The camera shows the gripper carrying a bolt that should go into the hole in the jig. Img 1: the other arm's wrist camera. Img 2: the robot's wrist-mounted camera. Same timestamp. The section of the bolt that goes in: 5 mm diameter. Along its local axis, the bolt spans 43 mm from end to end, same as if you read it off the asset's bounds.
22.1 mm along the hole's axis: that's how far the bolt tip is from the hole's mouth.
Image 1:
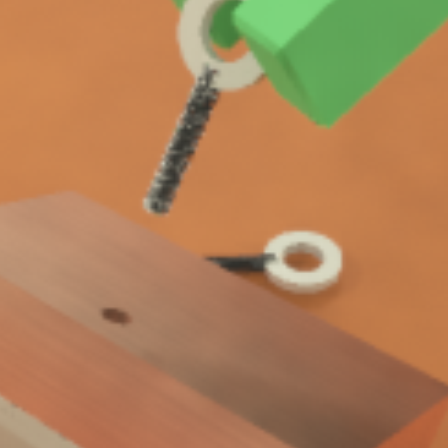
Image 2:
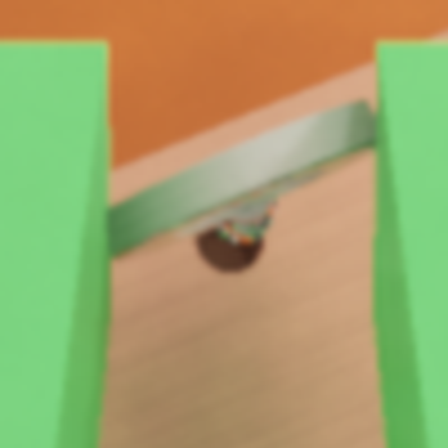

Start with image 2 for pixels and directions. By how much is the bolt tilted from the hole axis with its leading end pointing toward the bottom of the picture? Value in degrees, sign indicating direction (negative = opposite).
-5
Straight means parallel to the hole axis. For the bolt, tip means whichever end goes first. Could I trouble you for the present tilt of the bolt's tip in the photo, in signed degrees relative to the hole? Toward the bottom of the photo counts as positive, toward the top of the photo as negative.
-5°
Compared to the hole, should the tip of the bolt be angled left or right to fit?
Left.
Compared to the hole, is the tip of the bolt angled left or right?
Right.
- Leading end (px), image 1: (154, 209)
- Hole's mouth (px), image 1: (116, 316)
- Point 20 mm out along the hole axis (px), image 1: (144, 218)
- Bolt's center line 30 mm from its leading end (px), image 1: (224, 50)
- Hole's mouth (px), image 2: (230, 238)
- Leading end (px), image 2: (242, 211)
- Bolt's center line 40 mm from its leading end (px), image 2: (242, 173)
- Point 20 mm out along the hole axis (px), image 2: (250, 202)
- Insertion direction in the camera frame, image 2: [-0.09, 0.29, 0.95]
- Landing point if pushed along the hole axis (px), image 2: (220, 250)
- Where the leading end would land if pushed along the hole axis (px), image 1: (123, 318)
